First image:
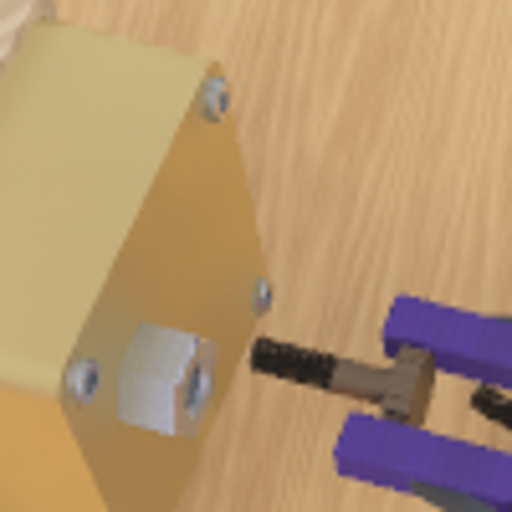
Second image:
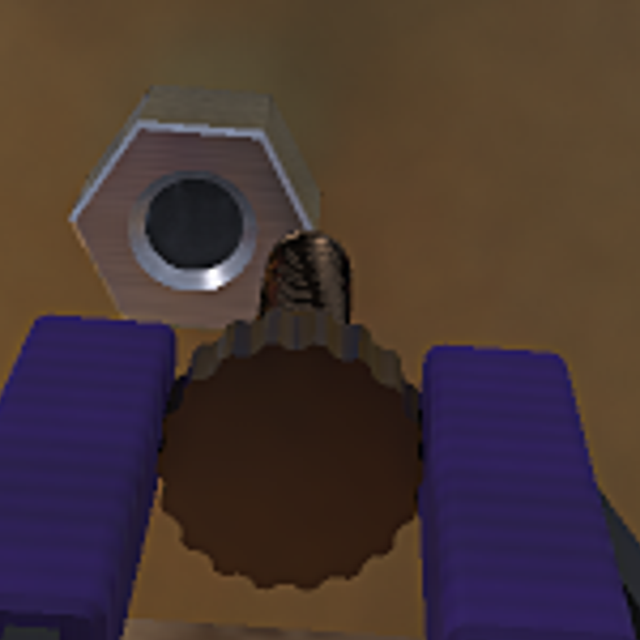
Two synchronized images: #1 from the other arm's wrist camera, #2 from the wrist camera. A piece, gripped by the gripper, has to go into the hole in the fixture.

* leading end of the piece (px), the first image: (255, 353)
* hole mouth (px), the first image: (197, 388)
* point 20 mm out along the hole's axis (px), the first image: (319, 421)
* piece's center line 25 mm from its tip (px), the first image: (408, 394)
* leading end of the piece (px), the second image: (308, 269)
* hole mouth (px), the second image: (192, 230)
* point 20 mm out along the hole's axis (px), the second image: (160, 351)
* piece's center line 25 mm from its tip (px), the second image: (292, 448)
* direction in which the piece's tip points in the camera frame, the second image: [-0.03, -0.21, 0.98]
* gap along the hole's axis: 6.5 mm
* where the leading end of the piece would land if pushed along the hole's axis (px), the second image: (311, 234)
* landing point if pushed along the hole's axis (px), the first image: (216, 342)

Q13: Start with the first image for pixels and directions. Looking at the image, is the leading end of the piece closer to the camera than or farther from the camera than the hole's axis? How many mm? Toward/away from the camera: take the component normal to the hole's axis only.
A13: farther, 3.8 mm

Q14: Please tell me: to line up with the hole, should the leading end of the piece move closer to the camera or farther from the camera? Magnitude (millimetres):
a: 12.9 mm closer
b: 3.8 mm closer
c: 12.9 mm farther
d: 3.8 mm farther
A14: b

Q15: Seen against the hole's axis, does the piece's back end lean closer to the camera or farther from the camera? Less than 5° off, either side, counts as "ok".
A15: ok

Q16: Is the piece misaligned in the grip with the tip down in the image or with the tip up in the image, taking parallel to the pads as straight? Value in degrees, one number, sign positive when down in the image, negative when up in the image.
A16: 0
